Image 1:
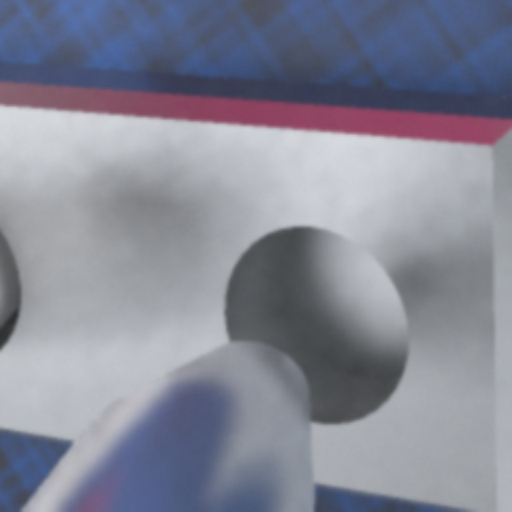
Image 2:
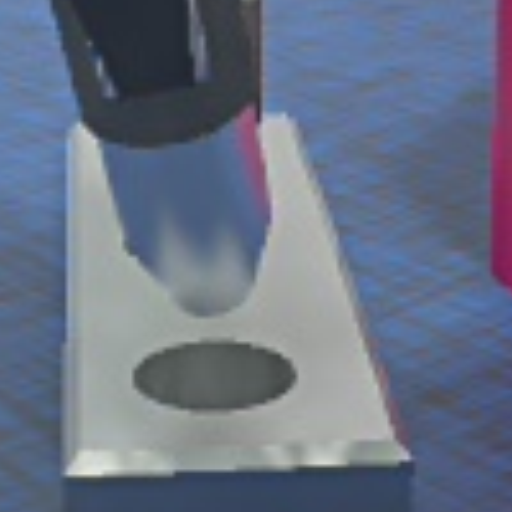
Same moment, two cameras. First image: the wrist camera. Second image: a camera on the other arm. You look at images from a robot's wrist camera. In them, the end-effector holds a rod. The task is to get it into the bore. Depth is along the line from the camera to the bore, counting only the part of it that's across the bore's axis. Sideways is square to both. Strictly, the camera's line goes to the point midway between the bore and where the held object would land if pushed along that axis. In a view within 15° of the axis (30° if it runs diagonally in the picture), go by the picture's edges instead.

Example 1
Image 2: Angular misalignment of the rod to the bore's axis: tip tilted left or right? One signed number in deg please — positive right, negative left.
9

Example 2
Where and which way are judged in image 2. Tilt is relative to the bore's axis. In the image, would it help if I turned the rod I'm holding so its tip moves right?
No

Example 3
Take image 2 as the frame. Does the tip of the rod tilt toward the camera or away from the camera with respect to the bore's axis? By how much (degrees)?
Away, 14°

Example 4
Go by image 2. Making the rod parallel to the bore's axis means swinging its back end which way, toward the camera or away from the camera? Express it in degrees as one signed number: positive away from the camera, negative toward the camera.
14

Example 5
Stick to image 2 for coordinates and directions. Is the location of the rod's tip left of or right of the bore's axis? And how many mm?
0.0 mm

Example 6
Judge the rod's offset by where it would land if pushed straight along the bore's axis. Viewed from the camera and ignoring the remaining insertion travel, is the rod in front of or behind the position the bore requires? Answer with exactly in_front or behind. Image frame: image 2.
in_front
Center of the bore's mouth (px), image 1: [314, 326]
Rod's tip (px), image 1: [251, 389]
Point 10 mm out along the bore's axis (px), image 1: [248, 376]
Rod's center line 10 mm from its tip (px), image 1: [199, 478]
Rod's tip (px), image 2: [213, 290]
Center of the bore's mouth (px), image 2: [214, 375]
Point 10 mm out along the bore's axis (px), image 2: [213, 298]
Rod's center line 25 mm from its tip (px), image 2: [172, 112]
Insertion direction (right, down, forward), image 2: [0.08, 0.94, 0.32]
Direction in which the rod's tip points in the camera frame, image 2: [0.28, 0.82, 0.50]
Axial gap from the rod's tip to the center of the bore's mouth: 11.7 mm
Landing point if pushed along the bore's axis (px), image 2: [214, 380]
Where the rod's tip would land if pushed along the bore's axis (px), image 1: [328, 329]
